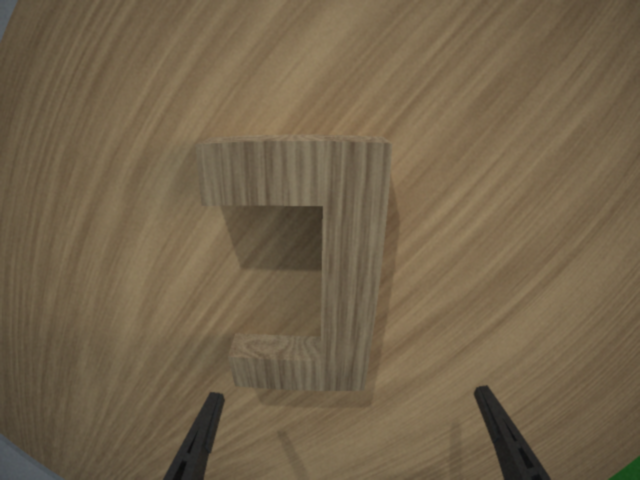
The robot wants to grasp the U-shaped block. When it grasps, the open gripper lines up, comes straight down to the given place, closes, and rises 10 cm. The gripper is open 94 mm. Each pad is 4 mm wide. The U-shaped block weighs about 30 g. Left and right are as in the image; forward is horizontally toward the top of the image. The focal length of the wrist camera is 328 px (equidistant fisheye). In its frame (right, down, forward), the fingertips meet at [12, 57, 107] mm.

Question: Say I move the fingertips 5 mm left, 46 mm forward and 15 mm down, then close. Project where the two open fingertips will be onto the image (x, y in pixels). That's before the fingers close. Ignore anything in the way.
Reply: [197, 269] and [481, 267]

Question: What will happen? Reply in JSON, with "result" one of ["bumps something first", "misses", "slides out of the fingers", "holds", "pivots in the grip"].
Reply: {"result": "misses"}

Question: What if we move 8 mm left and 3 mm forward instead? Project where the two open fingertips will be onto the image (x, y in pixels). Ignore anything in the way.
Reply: [202, 389] and [457, 388]
